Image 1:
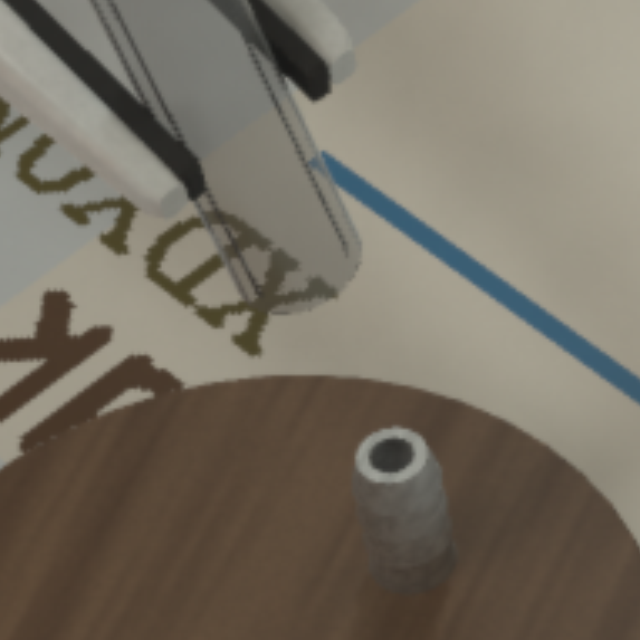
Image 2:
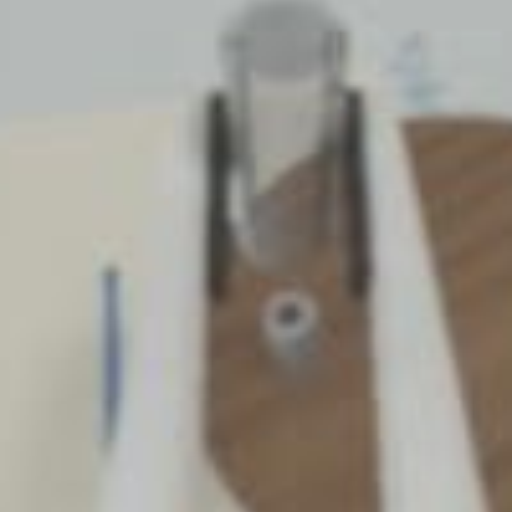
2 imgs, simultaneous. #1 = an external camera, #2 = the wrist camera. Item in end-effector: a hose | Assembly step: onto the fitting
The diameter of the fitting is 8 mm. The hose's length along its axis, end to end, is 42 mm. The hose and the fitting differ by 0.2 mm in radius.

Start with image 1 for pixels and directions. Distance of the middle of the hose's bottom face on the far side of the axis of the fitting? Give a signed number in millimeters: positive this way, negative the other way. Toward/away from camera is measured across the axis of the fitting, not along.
0
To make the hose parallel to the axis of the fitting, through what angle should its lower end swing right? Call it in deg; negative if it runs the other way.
-10
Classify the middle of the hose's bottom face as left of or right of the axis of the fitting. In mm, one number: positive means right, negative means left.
-4
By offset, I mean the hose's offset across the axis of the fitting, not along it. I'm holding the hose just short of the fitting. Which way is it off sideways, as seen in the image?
Left.
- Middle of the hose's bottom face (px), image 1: (299, 265)
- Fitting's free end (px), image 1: (391, 455)
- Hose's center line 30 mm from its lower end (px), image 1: (180, 23)
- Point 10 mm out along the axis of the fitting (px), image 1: (376, 380)
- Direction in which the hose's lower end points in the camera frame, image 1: [0.22, 0.65, 0.73]
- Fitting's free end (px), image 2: (289, 314)
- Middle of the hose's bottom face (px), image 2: (287, 232)
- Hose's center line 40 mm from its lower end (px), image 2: (285, 53)
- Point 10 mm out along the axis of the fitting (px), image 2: (277, 281)
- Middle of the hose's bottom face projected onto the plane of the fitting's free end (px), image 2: (318, 325)
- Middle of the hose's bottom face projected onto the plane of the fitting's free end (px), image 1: (343, 467)
